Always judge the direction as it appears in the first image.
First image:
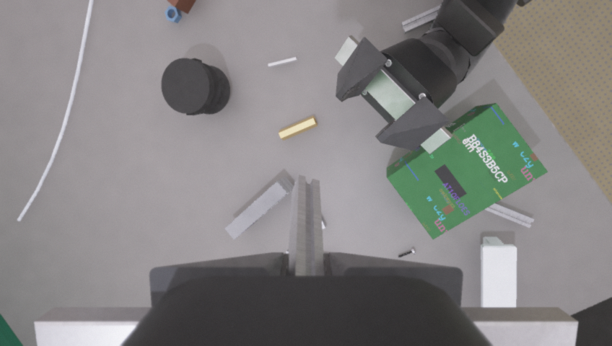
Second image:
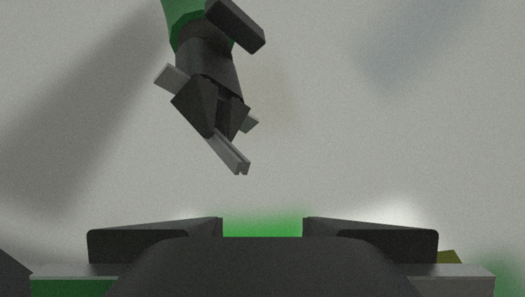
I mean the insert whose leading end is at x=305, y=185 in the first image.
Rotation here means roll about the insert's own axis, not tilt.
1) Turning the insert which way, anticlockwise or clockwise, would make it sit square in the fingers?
anticlockwise
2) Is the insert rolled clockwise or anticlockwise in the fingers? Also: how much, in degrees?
clockwise, 19°
